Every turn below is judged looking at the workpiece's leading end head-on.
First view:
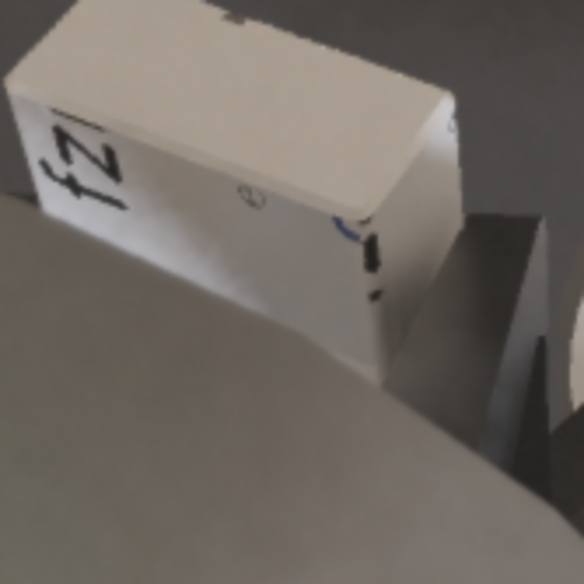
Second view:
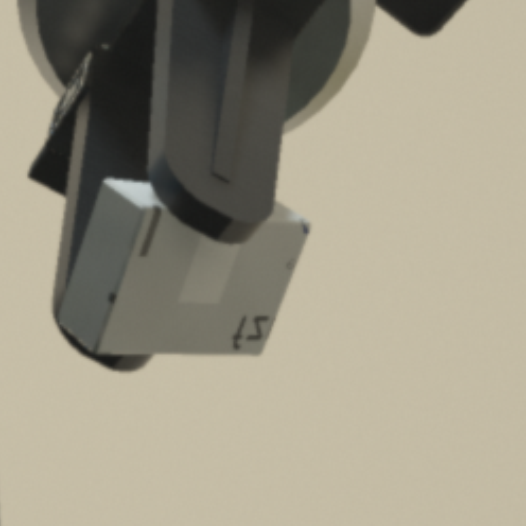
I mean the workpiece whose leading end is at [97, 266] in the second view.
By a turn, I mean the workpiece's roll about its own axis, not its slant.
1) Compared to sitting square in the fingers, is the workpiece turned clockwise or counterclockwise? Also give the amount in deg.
Counterclockwise, 23 degrees
